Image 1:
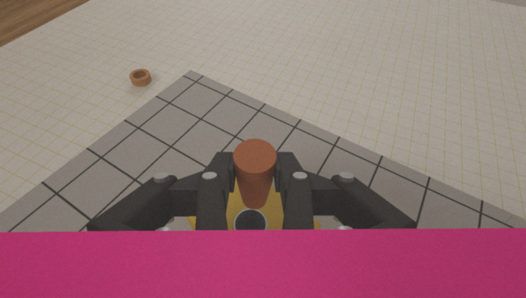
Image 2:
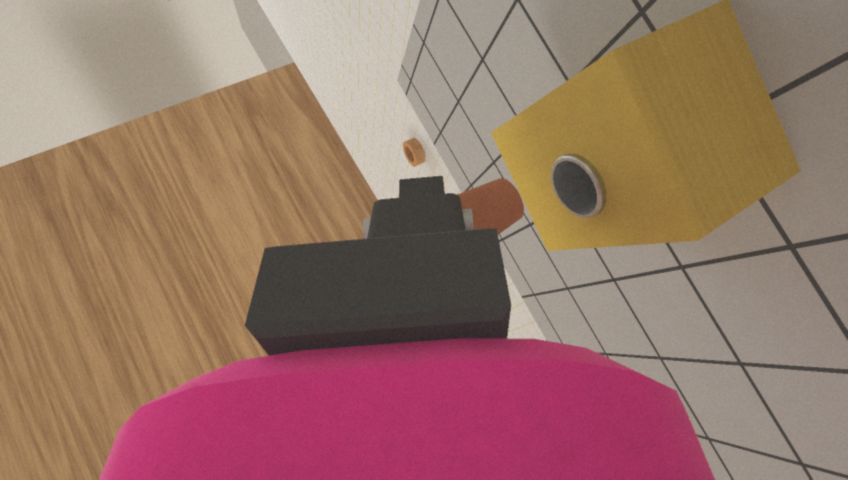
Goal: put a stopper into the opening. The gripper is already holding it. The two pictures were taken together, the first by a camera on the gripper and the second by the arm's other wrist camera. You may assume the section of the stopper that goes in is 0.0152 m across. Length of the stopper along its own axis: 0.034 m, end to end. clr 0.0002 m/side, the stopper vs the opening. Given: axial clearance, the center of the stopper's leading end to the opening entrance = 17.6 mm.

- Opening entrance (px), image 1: [250, 223]
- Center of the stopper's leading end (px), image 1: [254, 197]
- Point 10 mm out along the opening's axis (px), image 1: [250, 215]
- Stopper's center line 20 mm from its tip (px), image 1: [254, 175]
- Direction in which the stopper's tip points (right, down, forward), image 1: [-0.03, 0.62, 0.79]
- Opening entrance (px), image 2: [573, 188]
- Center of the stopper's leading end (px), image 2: [508, 199]
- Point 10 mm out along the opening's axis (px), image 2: [545, 204]
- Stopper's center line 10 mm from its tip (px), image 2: [477, 216]
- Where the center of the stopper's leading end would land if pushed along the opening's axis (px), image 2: [560, 171]
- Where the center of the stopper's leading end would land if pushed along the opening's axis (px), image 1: [254, 213]
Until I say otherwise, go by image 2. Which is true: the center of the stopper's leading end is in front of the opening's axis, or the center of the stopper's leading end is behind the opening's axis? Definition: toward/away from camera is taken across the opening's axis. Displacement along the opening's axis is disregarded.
Behind
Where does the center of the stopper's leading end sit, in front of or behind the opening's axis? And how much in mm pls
Behind, 1.4 mm
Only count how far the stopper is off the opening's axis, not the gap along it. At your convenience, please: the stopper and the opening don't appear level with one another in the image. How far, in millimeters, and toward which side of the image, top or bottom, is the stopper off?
Toward the top, 5.6 mm
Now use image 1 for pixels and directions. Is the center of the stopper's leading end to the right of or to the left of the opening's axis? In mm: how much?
Right, 2.2 mm
